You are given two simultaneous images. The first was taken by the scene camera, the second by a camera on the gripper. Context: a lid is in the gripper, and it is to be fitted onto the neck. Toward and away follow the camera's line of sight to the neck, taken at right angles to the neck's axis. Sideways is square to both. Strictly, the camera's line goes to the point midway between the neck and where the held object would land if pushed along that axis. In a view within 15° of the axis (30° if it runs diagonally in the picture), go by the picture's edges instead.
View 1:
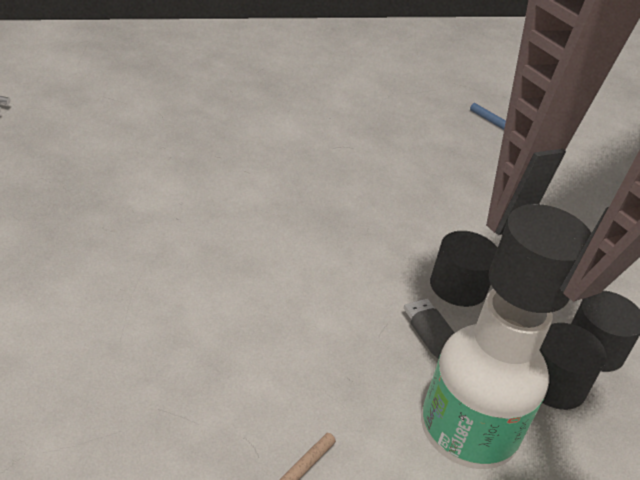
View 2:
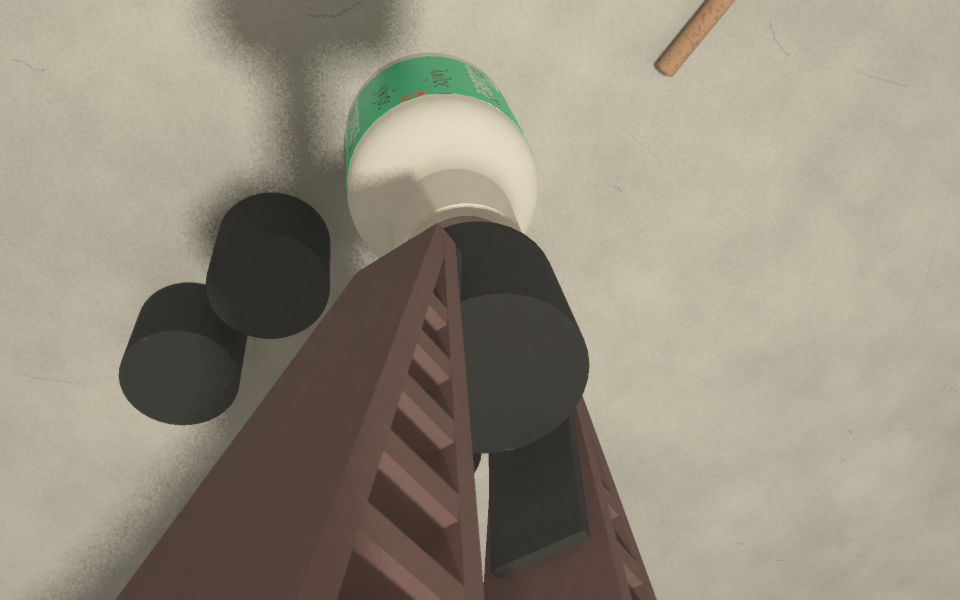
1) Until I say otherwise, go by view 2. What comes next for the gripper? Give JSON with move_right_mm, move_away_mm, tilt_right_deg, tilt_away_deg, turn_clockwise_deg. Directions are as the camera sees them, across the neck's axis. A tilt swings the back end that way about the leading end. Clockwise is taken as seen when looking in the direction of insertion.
{"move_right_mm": -0.1, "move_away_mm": 0.0, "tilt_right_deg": 0, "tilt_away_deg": 0, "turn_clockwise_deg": 0}
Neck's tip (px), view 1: (519, 307)
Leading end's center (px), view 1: (529, 283)
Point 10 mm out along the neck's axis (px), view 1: (527, 289)
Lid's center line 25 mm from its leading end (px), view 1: (549, 234)
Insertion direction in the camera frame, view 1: [-0.14, 0.76, 0.64]
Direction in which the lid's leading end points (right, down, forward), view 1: [-0.14, 0.76, 0.64]
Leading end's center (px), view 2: (472, 296)
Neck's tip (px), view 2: (463, 264)
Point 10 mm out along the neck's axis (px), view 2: (470, 289)
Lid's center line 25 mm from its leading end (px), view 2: (493, 372)
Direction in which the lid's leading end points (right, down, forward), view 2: [-0.14, -0.50, 0.86]
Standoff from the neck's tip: 12.8 mm
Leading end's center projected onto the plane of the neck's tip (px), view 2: (464, 265)
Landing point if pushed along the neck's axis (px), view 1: (519, 307)
